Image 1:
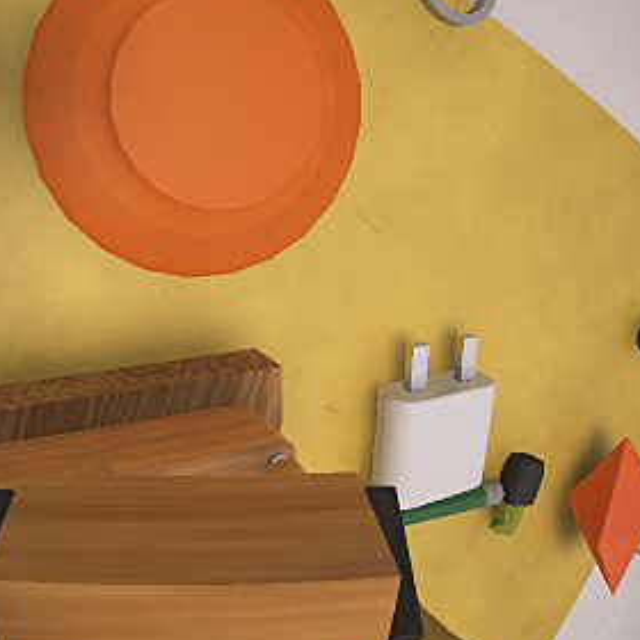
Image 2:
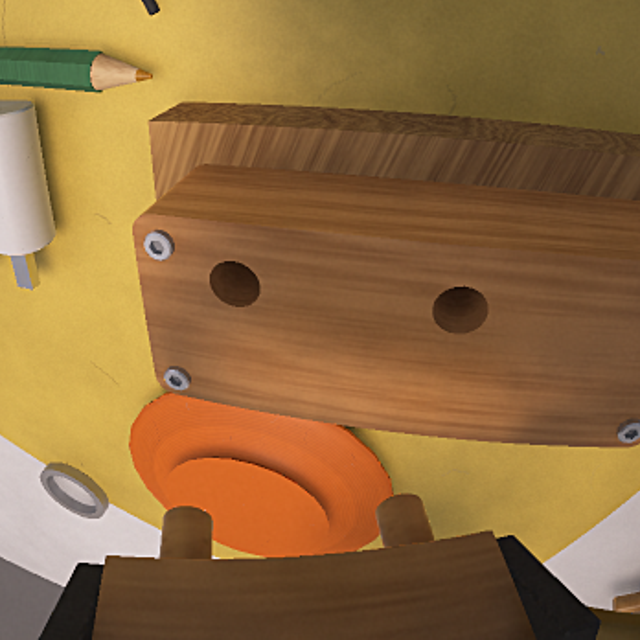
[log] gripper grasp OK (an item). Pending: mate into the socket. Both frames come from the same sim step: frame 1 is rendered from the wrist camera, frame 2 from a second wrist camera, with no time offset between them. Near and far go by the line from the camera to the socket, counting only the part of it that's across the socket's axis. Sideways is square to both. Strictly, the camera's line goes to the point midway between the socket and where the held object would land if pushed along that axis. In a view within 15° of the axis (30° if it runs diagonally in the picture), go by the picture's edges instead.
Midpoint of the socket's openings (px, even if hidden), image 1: (156, 572)
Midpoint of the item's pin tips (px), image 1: (189, 477)
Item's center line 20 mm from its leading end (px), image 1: (190, 534)
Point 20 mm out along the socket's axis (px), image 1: (182, 620)
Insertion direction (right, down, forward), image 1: [-0.33, -0.28, 0.90]
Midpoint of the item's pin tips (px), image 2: (294, 515)
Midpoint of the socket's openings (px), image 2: (344, 298)
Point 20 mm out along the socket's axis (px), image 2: (321, 378)
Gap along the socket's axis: 18.6 mm
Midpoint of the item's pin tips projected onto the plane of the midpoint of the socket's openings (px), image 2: (317, 443)
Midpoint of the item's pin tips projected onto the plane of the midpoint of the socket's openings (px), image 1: (162, 440)
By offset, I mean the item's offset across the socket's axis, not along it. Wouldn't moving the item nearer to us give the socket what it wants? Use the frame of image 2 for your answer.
Yes
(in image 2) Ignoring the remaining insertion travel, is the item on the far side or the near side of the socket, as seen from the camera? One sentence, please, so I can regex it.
It is on the far side.
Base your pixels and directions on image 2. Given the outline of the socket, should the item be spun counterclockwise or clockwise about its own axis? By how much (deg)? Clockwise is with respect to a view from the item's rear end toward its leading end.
1.4° counterclockwise
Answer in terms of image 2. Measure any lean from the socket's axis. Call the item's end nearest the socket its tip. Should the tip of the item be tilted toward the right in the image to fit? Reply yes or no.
yes
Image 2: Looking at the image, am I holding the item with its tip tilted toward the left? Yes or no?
Yes
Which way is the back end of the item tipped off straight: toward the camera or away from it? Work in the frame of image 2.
The back end is tipped toward the camera.
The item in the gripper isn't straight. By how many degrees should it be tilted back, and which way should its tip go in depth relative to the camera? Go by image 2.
4.8°, tip toward the camera
